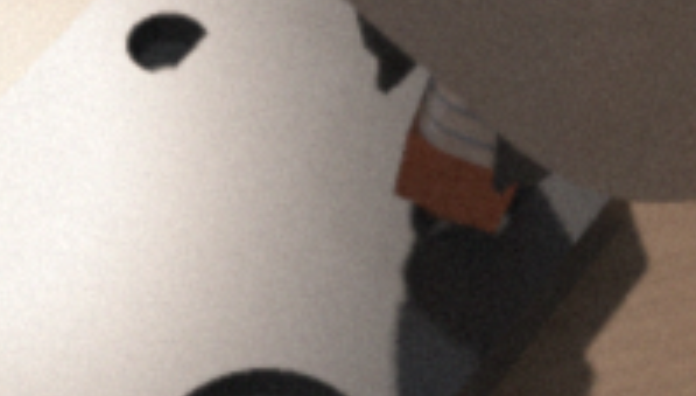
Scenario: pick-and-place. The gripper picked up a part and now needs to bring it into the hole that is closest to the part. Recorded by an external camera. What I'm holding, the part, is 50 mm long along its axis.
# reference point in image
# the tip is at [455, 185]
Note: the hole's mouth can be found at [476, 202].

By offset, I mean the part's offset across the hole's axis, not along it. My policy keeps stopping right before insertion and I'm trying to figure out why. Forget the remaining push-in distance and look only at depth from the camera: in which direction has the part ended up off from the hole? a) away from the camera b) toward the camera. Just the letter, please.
a
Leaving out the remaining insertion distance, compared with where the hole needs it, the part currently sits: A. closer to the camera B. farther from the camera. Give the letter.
B
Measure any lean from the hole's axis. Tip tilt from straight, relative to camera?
4° away from the camera.
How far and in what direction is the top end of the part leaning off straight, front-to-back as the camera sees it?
4° toward the camera
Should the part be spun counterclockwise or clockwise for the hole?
Clockwise
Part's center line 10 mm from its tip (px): [471, 140]
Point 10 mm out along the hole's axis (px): [481, 150]
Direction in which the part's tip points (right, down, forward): [-0.14, 0.58, 0.80]
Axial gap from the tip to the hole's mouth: 0.09 cm
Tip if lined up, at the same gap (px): [477, 198]
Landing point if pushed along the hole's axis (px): [455, 190]
